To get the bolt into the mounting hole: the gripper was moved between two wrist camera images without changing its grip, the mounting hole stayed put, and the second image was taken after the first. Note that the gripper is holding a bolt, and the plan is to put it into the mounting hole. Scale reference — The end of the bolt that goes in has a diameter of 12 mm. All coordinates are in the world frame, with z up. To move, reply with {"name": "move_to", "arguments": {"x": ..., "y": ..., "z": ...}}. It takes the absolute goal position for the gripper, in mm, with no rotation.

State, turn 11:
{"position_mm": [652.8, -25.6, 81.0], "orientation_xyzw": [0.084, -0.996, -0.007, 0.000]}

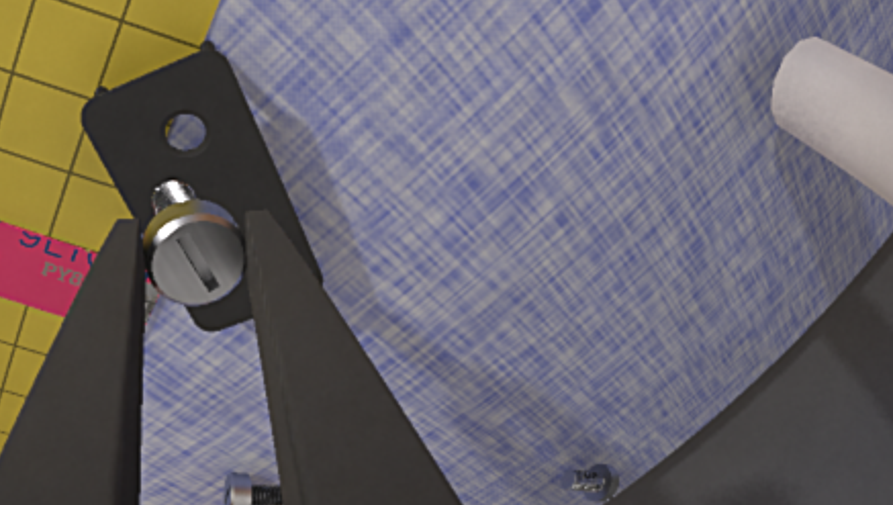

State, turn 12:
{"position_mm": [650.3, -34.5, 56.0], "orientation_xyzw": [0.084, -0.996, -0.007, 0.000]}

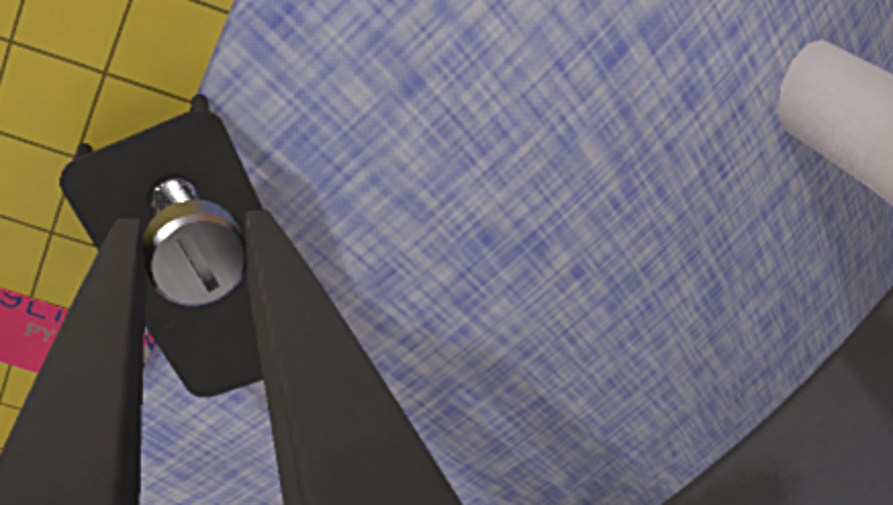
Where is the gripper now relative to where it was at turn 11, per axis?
[-2.5, -8.9, -25.0]
